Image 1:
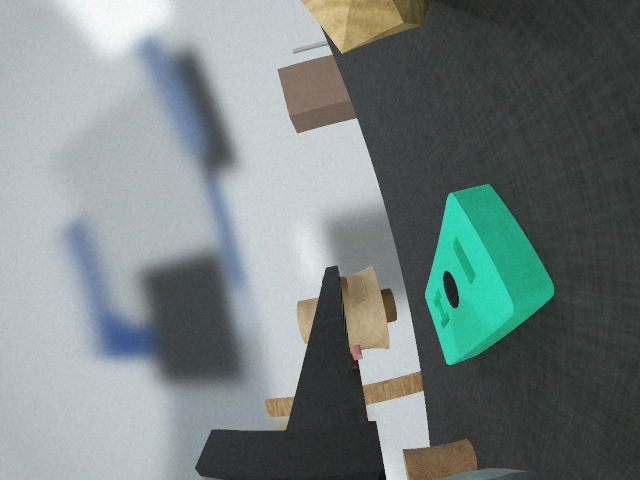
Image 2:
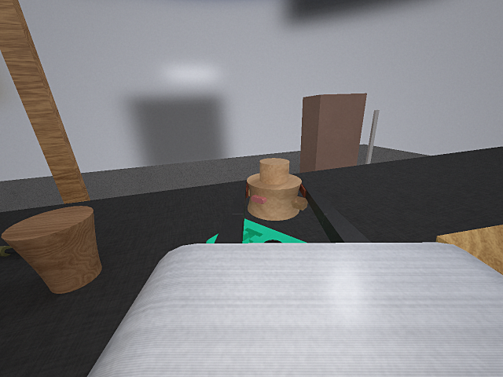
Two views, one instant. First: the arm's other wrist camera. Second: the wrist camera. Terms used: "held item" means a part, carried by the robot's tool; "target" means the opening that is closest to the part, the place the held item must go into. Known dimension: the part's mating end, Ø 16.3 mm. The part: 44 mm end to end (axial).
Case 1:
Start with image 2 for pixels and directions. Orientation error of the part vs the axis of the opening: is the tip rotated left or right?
Left
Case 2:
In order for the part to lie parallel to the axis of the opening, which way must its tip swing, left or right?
Right
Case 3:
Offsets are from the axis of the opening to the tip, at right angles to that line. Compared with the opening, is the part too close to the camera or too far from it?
Too far
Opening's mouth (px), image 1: [450, 289]
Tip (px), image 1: [393, 304]
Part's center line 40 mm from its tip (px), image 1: [311, 321]
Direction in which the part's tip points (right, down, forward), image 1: [0.97, -0.22, -0.10]
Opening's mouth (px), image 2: [273, 246]
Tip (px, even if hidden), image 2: [272, 214]
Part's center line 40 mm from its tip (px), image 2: [274, 166]
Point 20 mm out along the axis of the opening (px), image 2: [273, 226]
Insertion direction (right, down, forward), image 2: [0.04, 0.93, 0.36]
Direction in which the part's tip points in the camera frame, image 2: [0.01, 0.93, 0.36]
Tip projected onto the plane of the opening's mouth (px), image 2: [273, 244]
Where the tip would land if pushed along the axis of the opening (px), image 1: [449, 287]
